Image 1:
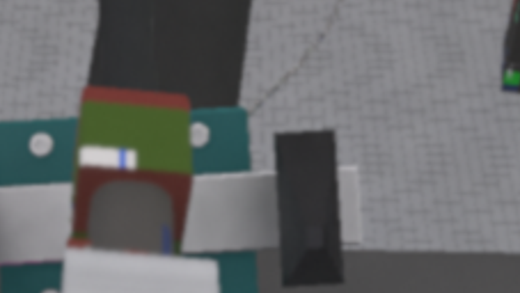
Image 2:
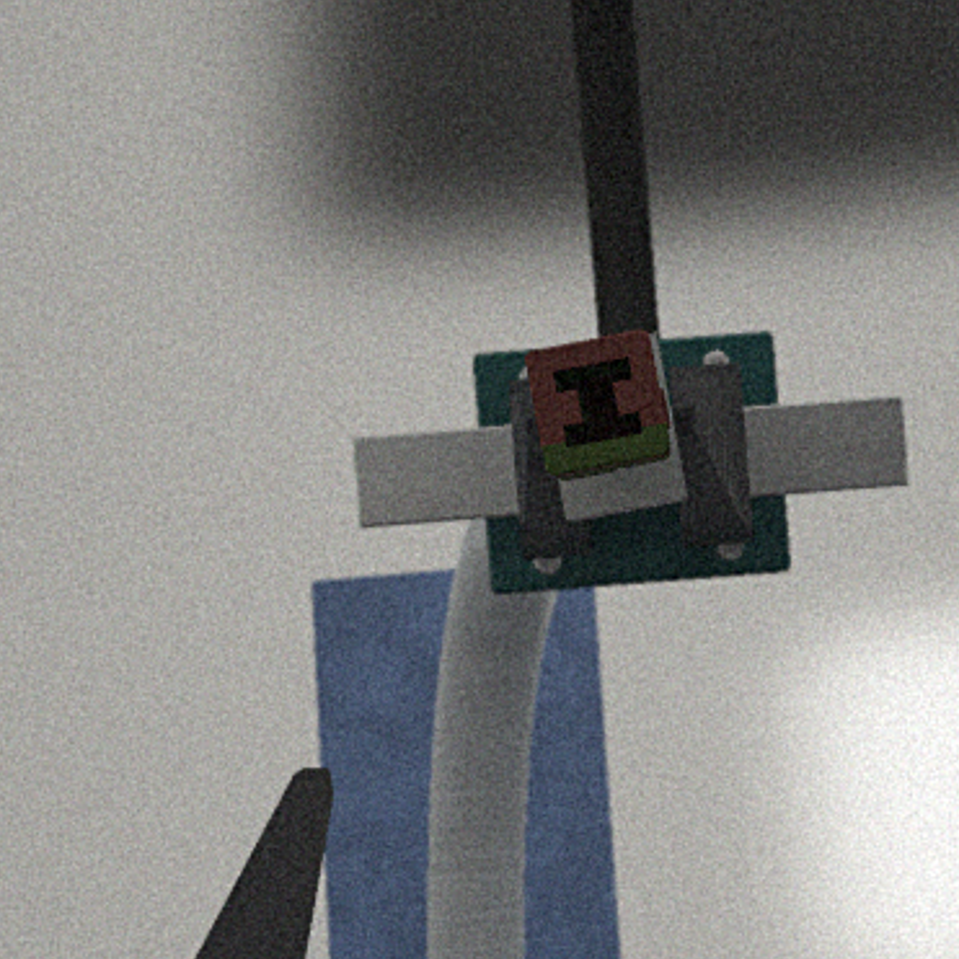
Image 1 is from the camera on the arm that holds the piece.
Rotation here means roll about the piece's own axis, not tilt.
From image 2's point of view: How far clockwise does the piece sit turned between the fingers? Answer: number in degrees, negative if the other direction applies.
-6

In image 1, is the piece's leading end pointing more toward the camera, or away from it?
Away

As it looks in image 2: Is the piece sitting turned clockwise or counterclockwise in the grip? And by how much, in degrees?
Counterclockwise, 6 deg

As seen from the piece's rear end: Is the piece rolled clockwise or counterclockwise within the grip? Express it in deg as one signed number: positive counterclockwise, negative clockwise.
-6

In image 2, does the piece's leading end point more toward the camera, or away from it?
Toward
